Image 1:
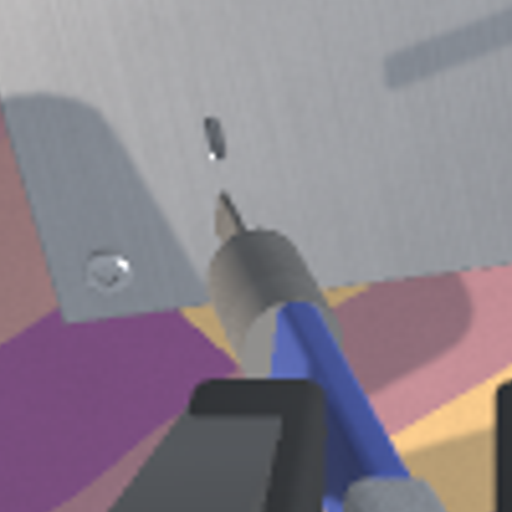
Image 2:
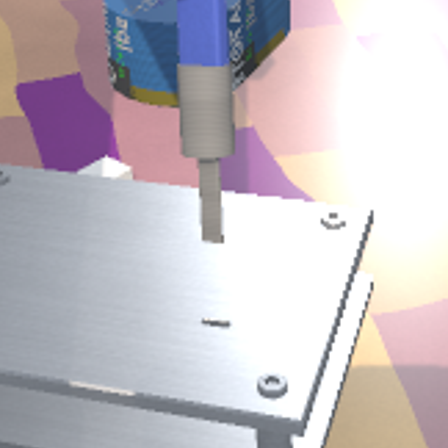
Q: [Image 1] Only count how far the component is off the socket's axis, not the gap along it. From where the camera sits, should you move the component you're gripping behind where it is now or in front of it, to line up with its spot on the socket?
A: Behind

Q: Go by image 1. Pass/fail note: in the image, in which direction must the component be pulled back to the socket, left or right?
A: Left

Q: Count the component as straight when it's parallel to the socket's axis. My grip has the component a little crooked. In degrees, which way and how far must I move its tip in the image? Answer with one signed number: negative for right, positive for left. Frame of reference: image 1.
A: -15.0°

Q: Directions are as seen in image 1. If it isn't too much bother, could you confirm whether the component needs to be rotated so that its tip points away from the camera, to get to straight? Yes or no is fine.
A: No
